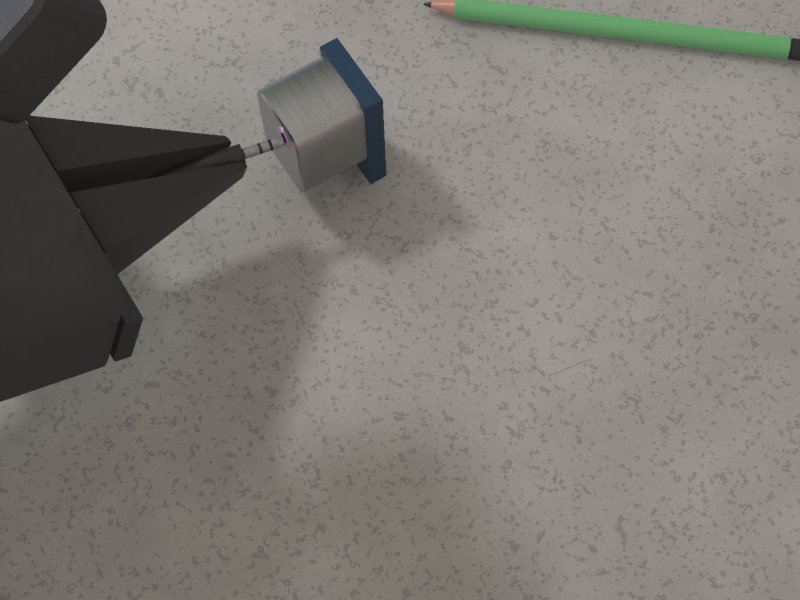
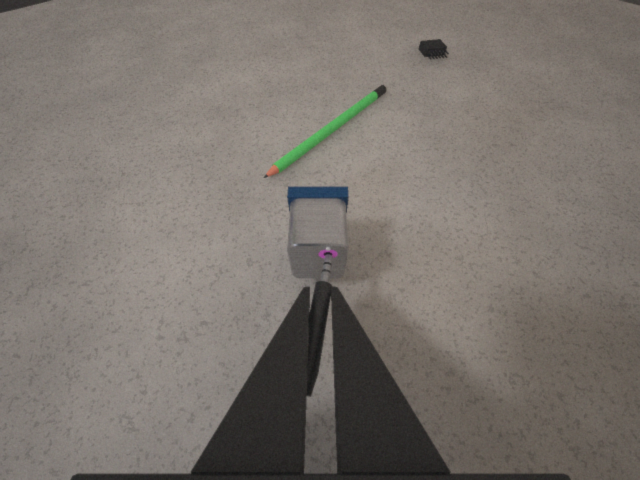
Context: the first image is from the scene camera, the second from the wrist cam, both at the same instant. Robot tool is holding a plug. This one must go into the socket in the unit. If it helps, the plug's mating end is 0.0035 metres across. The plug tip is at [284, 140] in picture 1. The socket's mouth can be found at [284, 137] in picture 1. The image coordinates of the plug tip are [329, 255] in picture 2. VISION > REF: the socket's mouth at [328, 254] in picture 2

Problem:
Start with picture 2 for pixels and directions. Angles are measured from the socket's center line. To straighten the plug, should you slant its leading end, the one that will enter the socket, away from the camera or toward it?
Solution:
toward
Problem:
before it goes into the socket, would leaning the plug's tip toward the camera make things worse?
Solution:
no
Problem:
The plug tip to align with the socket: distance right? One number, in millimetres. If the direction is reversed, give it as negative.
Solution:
-0.4
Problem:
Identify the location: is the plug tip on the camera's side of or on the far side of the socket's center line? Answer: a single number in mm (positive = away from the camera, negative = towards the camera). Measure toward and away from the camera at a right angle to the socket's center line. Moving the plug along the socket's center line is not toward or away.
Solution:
0.7
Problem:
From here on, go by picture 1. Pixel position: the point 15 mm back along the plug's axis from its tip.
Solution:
[239, 155]
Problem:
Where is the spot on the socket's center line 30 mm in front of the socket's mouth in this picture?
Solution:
[201, 182]
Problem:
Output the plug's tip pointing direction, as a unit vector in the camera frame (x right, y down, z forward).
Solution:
[0.93, -0.33, 0.19]
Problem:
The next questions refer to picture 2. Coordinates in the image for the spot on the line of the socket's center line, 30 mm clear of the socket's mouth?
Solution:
[329, 324]
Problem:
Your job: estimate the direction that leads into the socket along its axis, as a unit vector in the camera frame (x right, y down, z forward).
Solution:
[0.00, -0.84, 0.54]
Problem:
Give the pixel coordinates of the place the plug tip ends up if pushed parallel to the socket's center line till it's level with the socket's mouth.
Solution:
[329, 254]
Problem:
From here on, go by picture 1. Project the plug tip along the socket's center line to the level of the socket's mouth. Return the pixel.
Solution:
[285, 140]
